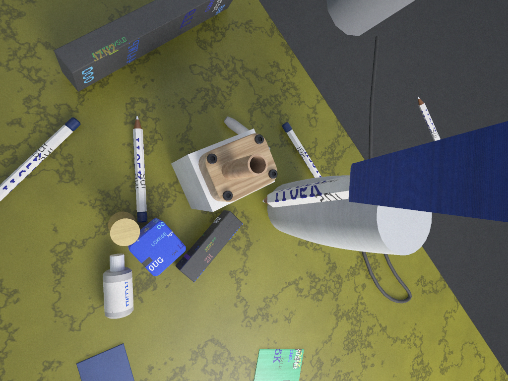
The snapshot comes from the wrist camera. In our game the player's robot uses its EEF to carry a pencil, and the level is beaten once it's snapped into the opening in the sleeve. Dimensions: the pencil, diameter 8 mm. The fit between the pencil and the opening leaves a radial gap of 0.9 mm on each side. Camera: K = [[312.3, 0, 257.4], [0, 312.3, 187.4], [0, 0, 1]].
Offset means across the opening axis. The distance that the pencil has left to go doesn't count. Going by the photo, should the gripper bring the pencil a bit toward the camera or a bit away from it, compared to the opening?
A bit away from the camera, 3 mm.

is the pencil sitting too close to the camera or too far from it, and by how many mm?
too close to the camera, 3 mm

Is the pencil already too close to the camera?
Yes

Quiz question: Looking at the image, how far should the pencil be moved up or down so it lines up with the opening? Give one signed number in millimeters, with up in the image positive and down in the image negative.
+20 mm

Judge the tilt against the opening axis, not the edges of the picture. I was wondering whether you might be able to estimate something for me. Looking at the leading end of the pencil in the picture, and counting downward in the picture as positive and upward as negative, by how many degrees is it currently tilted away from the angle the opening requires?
+5.0°
